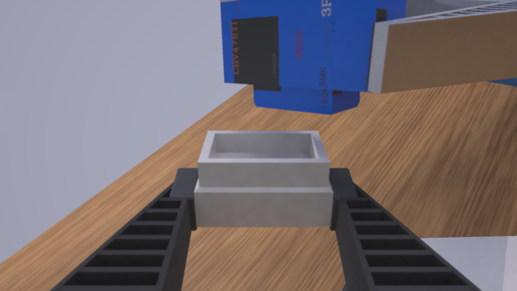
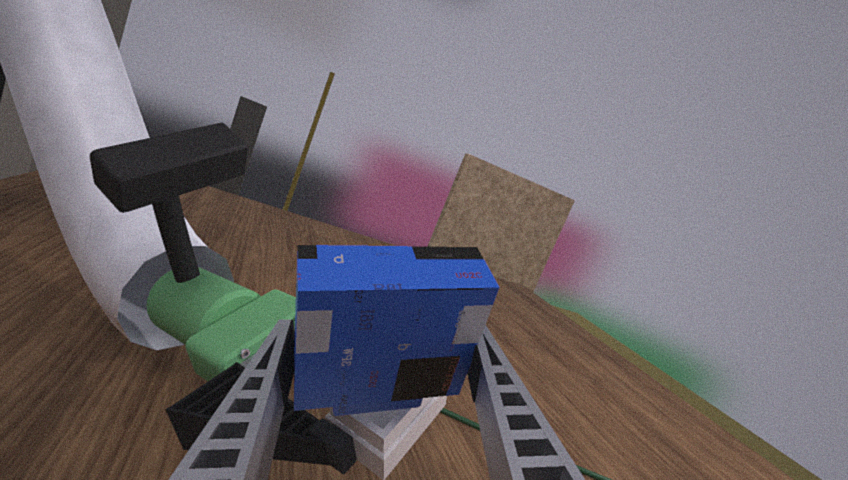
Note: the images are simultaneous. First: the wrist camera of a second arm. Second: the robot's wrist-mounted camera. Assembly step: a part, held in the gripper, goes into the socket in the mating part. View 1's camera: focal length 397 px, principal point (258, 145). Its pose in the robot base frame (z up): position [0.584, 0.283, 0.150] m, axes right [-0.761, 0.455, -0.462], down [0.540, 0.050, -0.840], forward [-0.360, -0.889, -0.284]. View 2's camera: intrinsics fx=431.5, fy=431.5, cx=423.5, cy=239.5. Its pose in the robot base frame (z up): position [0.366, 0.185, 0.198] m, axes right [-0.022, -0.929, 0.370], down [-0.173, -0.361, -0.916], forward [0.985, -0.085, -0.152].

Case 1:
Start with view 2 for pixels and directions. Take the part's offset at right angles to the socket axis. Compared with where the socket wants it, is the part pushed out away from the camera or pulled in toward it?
Pulled in

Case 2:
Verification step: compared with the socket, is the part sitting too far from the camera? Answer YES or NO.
NO

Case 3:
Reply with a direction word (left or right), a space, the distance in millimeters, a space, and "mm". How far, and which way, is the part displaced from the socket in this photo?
left 6.1 mm

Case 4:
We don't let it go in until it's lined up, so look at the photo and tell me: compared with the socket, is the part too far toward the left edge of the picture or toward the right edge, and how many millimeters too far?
Toward the left edge, 6.1 mm
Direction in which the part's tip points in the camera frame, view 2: [-0.19, 0.81, 0.55]
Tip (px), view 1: (305, 106)
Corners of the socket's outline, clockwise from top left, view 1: (215, 133), (310, 133), (319, 158), (207, 158)
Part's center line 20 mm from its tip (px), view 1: (305, 47)
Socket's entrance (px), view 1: (263, 144)
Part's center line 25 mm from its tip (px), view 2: (383, 346)
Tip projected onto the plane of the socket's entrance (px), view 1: (303, 140)

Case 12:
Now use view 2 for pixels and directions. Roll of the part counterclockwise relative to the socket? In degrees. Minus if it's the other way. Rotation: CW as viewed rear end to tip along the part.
-41

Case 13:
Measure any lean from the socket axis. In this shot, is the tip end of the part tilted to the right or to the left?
It's tilted to the left.

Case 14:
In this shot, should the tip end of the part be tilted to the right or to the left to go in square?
It should be tilted to the right.
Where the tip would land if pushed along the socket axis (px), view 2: (374, 413)
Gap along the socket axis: 12.6 mm
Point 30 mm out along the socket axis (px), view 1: (263, 58)
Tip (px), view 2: (374, 391)
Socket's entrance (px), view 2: (389, 384)

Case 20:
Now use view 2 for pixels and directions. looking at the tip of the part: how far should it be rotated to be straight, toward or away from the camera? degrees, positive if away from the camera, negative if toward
-4°

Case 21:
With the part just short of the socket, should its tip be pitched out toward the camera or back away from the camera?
Out toward the camera

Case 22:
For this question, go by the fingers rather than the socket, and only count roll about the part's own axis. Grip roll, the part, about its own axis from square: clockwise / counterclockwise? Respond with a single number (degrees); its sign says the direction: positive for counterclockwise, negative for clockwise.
10
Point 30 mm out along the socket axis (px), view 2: (391, 330)

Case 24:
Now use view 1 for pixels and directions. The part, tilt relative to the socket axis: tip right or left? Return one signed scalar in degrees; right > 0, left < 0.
2

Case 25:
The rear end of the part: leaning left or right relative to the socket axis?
Left
